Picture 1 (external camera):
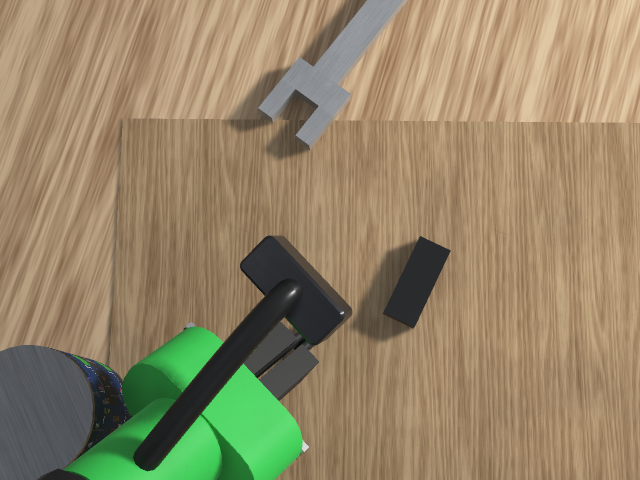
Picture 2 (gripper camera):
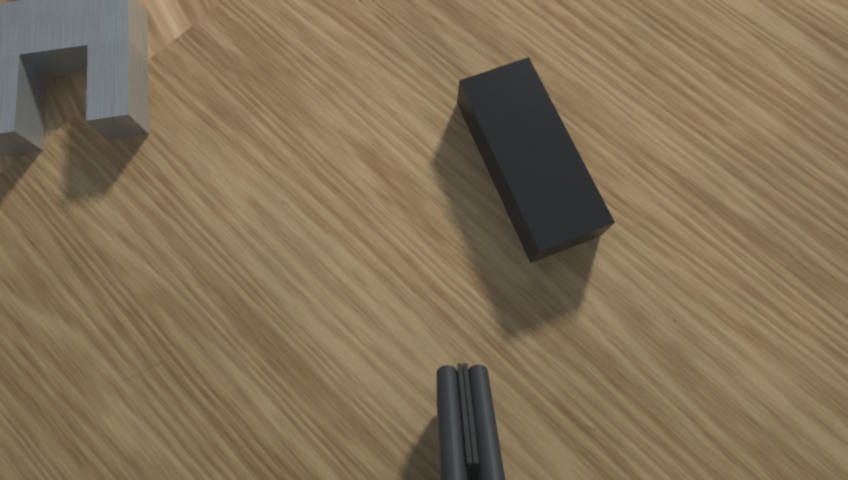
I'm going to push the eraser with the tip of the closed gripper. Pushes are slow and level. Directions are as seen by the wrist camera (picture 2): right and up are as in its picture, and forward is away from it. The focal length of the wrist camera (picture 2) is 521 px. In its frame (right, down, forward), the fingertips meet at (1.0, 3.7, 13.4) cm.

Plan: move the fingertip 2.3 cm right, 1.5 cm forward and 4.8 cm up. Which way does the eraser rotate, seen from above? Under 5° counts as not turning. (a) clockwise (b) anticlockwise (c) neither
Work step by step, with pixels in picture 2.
The push goes from (461, 383) to (537, 201).
In picture 2, it goes mostly up.
The center of mass is at (529, 158).
The push's line passes right of the center of mass.
Pushing up, right of the center of mass, turns it counterclockwise.
Answer: b

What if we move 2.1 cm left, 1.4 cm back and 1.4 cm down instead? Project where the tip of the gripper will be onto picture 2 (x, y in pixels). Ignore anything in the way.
(375, 461)
